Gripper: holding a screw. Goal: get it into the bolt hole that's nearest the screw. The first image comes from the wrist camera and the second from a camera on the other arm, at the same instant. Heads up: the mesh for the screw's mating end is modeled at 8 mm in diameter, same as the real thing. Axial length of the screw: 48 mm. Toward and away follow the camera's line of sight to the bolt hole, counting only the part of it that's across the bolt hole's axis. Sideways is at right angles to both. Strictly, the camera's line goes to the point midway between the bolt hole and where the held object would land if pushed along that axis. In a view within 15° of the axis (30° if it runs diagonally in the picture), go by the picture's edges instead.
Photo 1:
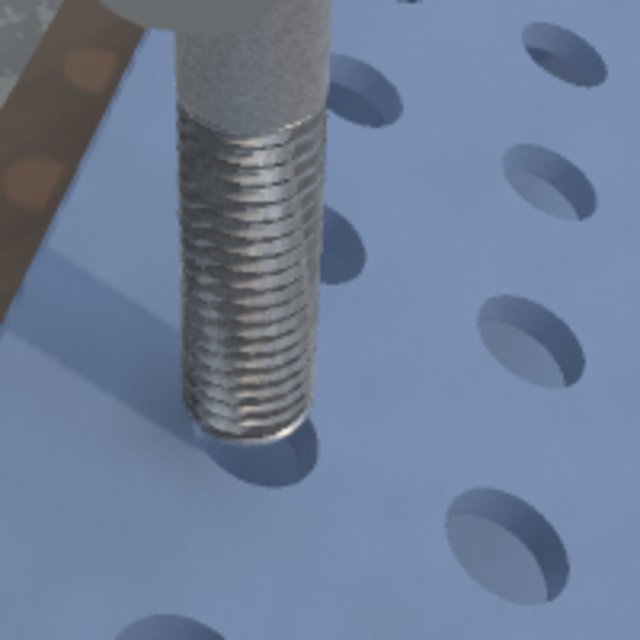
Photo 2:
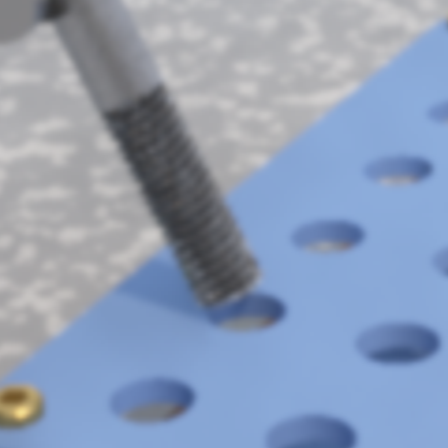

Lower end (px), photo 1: (247, 398)
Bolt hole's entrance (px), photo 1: (255, 430)
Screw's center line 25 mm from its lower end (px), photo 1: (252, 69)
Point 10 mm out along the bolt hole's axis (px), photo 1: (321, 323)
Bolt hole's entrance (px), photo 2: (246, 311)
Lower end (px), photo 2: (231, 290)
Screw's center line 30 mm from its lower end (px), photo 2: (102, 41)
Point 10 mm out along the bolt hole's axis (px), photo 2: (237, 226)
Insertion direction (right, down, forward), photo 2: [0.13, 0.94, 0.31]
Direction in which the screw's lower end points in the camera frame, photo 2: [0.46, 0.88, 0.15]
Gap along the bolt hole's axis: 2.4 mm
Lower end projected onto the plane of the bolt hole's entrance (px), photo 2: (233, 310)
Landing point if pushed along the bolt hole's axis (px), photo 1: (233, 422)
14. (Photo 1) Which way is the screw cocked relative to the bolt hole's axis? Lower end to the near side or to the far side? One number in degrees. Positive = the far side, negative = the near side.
9
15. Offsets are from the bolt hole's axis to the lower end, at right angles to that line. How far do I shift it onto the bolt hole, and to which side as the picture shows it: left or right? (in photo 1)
1.4 mm to the right
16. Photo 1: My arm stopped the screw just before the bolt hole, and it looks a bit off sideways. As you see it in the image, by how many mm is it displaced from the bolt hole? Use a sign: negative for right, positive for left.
+1.4 mm
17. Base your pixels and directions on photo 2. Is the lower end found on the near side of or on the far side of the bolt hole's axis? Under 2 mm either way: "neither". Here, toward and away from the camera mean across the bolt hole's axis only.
neither
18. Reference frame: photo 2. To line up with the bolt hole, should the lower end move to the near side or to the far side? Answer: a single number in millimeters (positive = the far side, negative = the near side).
-0.6
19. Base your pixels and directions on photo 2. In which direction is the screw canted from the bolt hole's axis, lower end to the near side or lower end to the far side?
Near side
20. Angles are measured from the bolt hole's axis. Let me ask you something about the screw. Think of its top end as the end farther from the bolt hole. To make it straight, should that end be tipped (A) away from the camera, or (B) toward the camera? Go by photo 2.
B
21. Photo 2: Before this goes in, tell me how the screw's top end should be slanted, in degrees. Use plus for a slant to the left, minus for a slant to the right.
-20°
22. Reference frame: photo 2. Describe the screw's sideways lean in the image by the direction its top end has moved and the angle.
Left, 20°
